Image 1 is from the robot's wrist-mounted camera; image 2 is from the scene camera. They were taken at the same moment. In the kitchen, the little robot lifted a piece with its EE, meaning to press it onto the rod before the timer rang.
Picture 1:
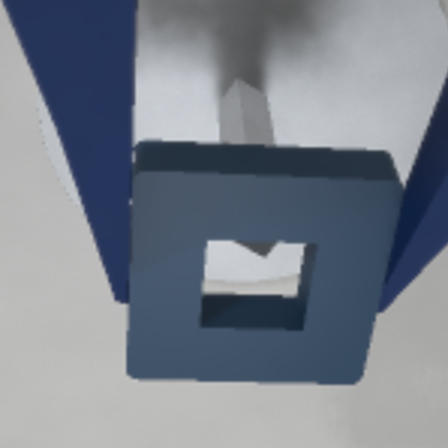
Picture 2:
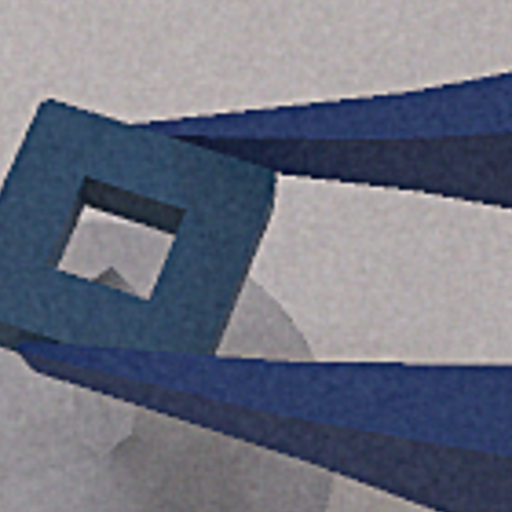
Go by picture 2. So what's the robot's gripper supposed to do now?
Roll the piece 29 deg clockwise, as seen from its tail end. Then guide it straight on.
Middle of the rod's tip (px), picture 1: [259, 232]
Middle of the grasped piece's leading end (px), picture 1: [252, 252]
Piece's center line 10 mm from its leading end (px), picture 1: [256, 281]
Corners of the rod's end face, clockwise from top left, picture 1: [253, 206], [290, 226], [265, 258], [228, 238]
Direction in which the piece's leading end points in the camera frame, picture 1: [-0.05, -0.62, 0.78]
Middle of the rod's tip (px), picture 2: [109, 294]
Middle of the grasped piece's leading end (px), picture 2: [115, 266]
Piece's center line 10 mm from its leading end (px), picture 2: [116, 241]
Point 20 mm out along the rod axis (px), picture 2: [111, 244]
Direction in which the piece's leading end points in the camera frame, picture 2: [0.03, 0.48, 0.88]
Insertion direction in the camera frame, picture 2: [0.01, 0.49, 0.87]
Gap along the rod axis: 8.2 mm
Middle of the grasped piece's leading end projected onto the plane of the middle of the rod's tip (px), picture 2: [114, 286]
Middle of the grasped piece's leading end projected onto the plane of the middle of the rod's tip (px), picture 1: [249, 231]
